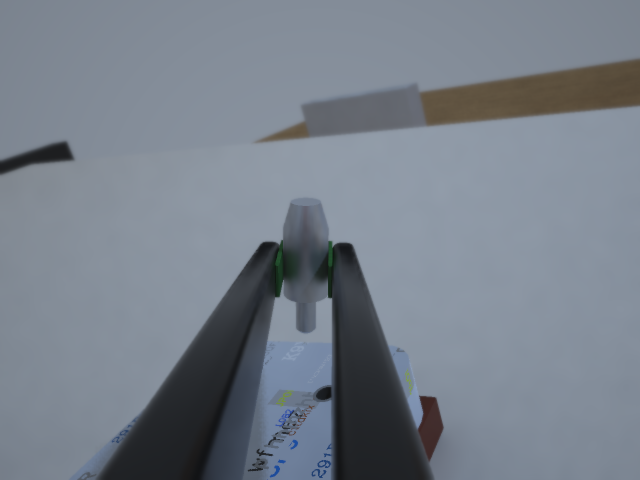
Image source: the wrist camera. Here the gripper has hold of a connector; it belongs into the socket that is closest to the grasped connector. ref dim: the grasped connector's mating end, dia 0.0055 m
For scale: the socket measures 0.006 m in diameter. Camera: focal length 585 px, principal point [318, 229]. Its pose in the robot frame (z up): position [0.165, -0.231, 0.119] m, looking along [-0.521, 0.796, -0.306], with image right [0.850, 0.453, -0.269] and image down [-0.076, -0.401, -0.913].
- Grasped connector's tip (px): [305, 330]
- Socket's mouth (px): [326, 393]
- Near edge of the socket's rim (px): [327, 399]
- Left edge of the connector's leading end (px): [299, 330]
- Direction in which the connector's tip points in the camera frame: [-0.01, 0.95, 0.31]
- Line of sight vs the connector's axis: 62°
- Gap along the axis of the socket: 21 mm
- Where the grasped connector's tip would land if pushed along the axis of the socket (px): [326, 393]
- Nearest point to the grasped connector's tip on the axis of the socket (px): [305, 330]
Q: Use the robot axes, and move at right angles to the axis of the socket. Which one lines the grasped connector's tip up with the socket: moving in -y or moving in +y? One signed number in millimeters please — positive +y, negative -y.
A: 0
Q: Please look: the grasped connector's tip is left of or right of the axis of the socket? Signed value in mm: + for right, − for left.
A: 0
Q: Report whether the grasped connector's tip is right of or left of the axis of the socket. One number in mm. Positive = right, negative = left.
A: 0
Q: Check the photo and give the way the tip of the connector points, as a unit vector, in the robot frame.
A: [-0.24, -0.13, -0.96]
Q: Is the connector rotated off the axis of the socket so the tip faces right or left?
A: Left
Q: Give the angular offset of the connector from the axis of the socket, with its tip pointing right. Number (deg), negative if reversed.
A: -16
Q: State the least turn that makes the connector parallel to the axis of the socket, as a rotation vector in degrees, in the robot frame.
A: [8, -14, 0]
